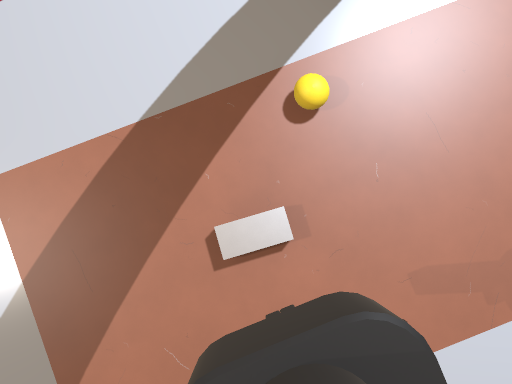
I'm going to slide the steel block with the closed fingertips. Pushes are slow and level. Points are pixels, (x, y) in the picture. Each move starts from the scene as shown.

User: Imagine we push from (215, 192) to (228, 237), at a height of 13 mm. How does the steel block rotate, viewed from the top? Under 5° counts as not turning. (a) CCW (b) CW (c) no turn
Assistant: a

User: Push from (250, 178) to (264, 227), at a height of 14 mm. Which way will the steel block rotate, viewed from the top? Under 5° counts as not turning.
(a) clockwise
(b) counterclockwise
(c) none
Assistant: a

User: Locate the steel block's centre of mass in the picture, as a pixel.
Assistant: (253, 232)

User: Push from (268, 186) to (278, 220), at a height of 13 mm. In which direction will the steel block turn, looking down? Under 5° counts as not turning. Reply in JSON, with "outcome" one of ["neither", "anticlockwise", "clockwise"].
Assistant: {"outcome": "clockwise"}

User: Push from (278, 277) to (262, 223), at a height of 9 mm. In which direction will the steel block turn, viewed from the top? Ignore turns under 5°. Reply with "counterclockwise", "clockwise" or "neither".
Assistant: counterclockwise

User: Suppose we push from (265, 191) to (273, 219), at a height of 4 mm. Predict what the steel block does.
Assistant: It slides, and turns clockwise by about 25° (seen from above).

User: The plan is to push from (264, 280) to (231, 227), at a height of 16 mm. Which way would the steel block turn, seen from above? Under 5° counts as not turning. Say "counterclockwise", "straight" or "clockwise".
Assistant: clockwise

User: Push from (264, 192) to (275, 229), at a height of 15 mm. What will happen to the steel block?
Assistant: It slides, and turns clockwise by about 40° (seen from above).
